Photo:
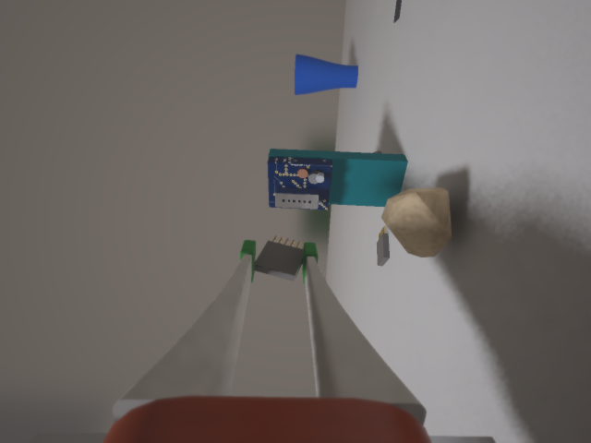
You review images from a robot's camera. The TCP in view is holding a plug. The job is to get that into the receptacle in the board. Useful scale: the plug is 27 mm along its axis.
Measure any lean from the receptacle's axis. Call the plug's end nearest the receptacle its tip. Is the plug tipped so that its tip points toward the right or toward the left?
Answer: Its tip points toward the right.

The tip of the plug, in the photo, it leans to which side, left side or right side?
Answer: right

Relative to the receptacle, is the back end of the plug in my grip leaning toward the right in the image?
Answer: No

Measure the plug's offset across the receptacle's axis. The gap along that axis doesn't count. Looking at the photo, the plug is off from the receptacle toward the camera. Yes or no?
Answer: No

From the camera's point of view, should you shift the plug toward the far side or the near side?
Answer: The near side
